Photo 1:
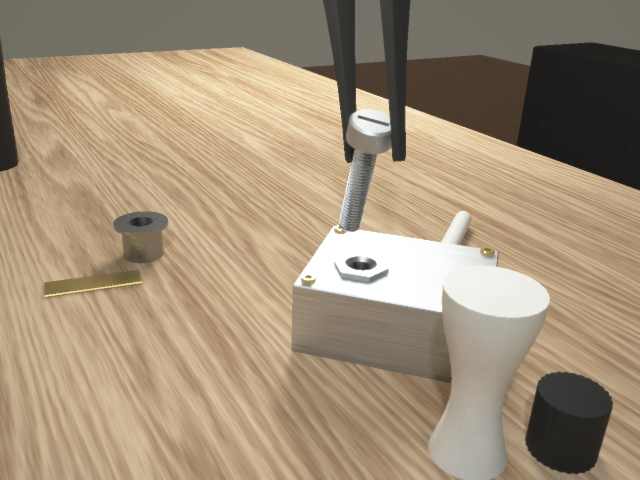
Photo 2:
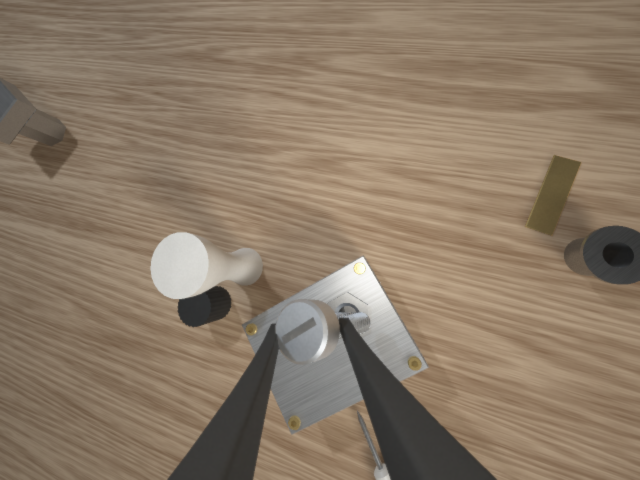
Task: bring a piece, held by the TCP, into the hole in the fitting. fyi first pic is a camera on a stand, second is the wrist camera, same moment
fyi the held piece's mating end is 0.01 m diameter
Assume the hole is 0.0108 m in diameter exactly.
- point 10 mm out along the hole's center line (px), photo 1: x=362, y=243
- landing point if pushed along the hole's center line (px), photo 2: x=362, y=316

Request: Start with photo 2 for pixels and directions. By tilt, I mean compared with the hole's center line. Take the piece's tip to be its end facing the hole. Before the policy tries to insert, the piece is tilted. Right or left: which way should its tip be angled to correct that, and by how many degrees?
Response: Left, 17 degrees

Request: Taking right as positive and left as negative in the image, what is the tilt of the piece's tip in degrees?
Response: 17°
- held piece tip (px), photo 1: x=348, y=225
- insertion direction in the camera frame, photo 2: [0.21, 0.11, 0.97]
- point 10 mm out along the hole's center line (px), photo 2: x=344, y=319

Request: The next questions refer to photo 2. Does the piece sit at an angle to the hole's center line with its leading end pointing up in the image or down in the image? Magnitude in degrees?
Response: 7° down

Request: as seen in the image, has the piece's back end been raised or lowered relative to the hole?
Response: it's been raised.

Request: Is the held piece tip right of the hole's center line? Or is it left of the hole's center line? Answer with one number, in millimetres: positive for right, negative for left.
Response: 9

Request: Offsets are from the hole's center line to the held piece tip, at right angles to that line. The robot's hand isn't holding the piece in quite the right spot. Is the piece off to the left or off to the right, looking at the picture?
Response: It's off to the right.
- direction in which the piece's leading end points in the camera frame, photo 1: [-0.14, 0.73, 0.67]
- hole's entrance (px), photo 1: x=361, y=263
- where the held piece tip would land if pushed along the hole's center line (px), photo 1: x=347, y=256
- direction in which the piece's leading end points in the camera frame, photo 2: [0.48, 0.22, 0.85]
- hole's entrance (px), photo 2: x=347, y=316
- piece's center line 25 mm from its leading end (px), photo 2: x=340, y=325
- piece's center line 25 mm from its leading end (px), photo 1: x=358, y=182
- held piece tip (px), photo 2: x=361, y=322

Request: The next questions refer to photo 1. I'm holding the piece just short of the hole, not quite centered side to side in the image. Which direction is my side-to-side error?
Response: Leftward.

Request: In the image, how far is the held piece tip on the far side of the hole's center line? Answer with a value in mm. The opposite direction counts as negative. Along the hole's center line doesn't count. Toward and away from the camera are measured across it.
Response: 6

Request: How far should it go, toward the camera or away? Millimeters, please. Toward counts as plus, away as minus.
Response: +6 mm
